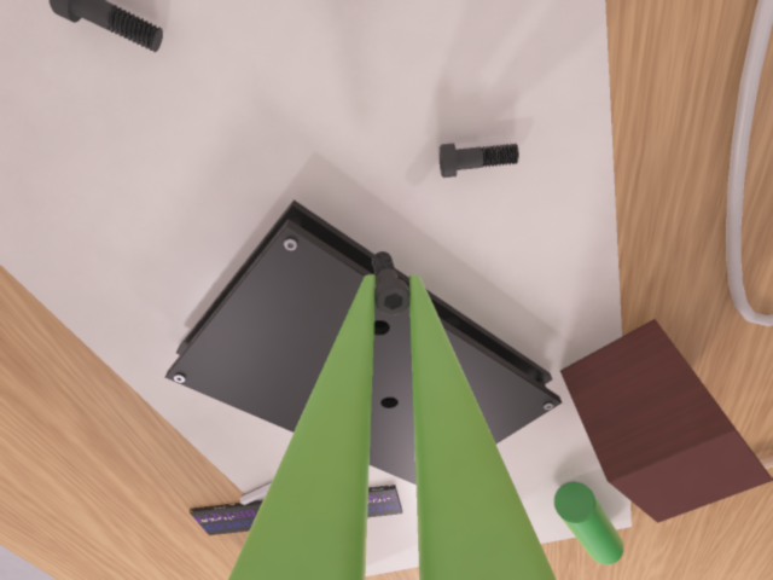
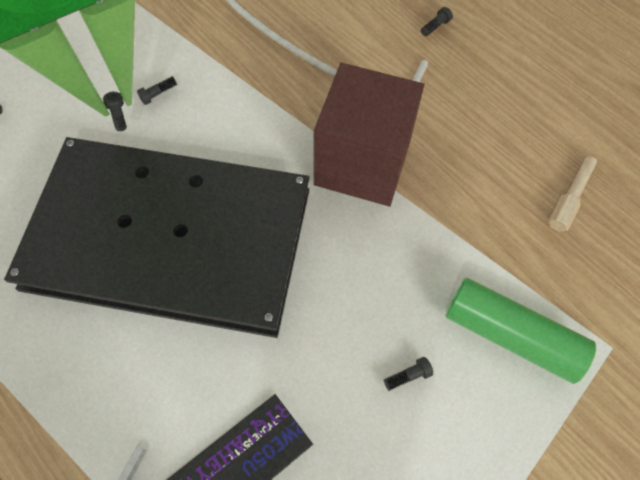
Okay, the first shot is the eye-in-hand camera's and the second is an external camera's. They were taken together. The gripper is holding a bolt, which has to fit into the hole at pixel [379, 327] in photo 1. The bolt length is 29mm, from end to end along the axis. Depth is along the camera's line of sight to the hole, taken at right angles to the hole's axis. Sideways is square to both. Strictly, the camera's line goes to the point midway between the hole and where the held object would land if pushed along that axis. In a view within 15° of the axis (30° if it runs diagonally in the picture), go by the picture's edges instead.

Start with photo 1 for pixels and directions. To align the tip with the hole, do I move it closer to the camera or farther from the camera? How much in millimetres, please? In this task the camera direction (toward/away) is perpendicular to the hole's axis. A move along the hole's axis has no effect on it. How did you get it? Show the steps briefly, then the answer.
Photo 1: tip at (381, 259), hole at (379, 327)
Photo 2: tip at (121, 127), hole at (142, 172)
Let g be the gap along the axis, d the offset away from photo 1's camera, and s the offset to the right in photo 1
s ≈ 1.8 mm
In photo 1 it looks -26.2 mm out along the axis: 0.68 g + 0.74 d = -26.2
In photo 2 it looks 33.1 mm out along the axis: 0.57 g - 0.82 d + 0.04 s = 33.1
Solving: g = 3.0 mm, d = -38.2 mm
So: 38.2 mm farther
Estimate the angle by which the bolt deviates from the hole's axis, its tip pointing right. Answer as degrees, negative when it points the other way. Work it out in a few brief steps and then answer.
Tip at (381, 259)
20 mm back along its center line: (389, 287)
If it were straight, that would be at (383, 291)
The difference has a component of 6.8 px right
At about 2.84 px/mm, that's 6.8 / 2.84 = 2.4 mm
Its rear end leans asin(2.4 / 20) = 7° that way, so its tip points left
So: -7
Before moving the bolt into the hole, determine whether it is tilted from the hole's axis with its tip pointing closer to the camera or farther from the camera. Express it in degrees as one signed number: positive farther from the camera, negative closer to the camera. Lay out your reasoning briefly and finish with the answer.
Tip at (381, 259)
20 mm back along its center line: (389, 287)
If it were straight, that would be at (383, 291)
The difference has a component of 3.3 px closer to the camera
At about 2.24 px/mm, that's 3.3 / 2.24 = 1.5 mm
Its rear end leans asin(1.5 / 20) = 4° that way, so its tip points farther from the camera
So: 4
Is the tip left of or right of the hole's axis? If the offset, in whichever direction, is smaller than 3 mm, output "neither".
neither
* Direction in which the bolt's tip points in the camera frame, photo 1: [-0.16, -0.55, 0.82]
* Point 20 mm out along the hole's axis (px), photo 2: (134, 156)
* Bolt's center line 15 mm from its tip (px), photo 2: (116, 112)
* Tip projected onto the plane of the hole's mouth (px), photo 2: (122, 130)
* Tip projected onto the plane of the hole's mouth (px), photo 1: (381, 255)
